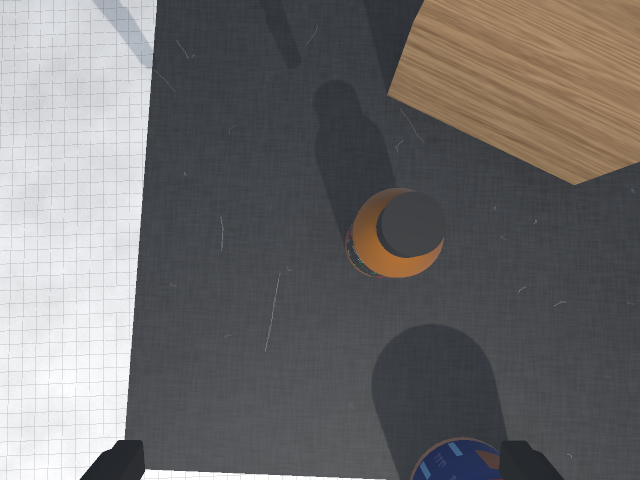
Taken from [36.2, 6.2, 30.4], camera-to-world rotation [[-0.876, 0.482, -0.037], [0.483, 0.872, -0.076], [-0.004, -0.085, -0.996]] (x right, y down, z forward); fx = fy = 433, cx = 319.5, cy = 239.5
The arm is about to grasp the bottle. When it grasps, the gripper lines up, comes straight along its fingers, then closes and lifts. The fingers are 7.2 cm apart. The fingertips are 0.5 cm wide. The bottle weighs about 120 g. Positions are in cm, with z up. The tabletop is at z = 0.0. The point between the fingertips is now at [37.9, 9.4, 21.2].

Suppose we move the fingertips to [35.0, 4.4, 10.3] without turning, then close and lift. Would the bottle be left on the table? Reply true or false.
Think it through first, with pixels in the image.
Open fingertips: [247, 230] and [401, 230]
Their height above the table: 10.3 cm
Way in: a finger hits the bottle at [410, 243].
Answer: true
